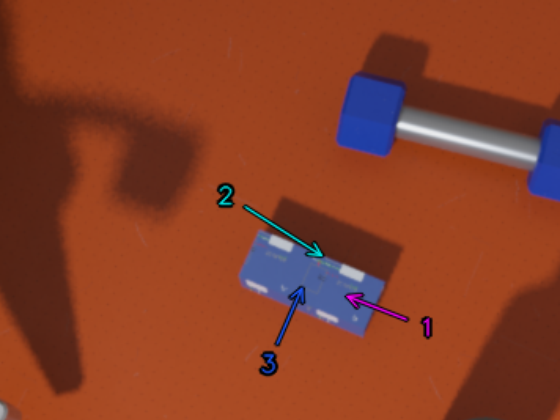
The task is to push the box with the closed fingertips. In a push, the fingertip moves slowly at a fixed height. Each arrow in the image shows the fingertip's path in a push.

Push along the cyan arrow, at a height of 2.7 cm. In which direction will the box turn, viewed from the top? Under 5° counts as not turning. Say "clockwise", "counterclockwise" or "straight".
straight
